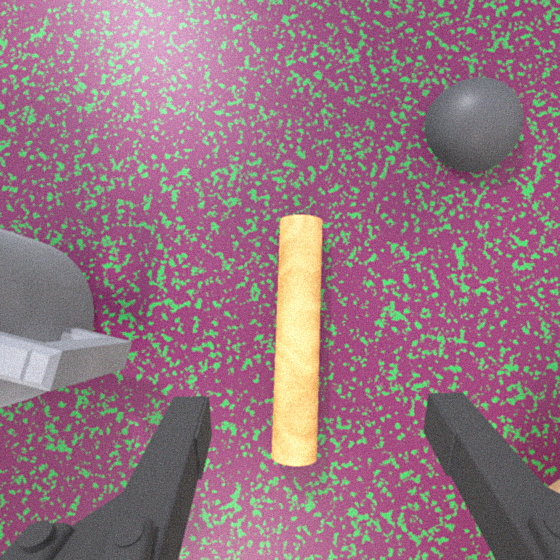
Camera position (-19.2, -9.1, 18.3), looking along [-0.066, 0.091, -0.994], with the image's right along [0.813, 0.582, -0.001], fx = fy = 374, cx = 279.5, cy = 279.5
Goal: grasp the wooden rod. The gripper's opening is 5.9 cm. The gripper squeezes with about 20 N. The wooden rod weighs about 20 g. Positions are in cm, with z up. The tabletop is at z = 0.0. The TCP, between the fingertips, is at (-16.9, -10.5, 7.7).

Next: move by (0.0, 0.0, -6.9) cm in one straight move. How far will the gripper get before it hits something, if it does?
All the way
